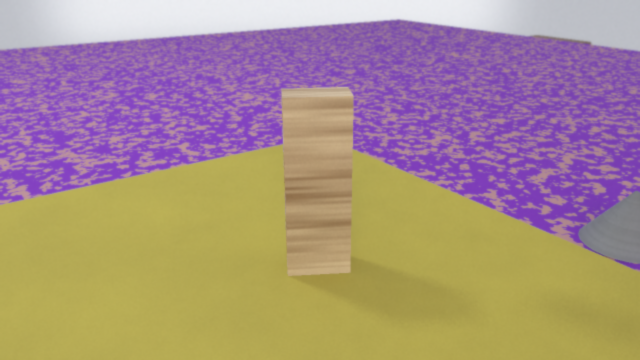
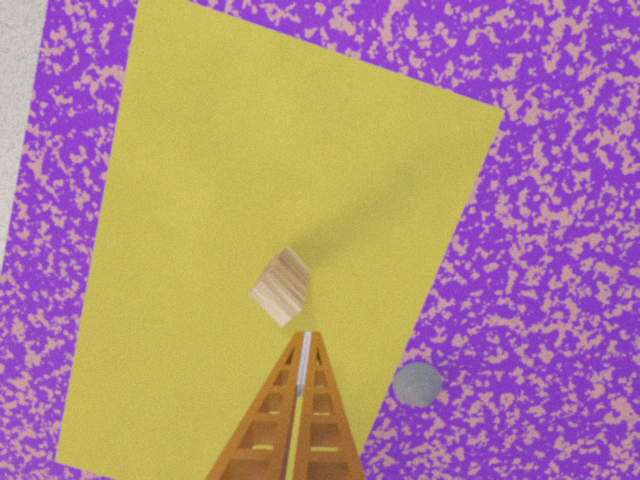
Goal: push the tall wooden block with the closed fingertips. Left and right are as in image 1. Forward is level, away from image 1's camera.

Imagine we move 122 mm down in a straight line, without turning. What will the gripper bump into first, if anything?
The tall wooden block
